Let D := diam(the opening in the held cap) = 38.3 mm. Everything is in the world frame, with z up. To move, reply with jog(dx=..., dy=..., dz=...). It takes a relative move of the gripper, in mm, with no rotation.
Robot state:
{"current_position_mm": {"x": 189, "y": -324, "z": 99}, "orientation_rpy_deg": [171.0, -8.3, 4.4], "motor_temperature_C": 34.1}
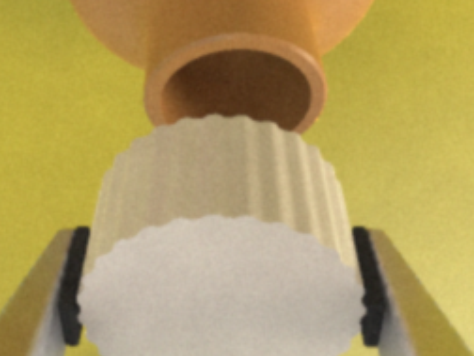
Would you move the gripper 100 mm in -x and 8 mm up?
jog(dx=-100, dy=0, dz=8)

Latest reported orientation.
[171.0, -8.3, 4.4]
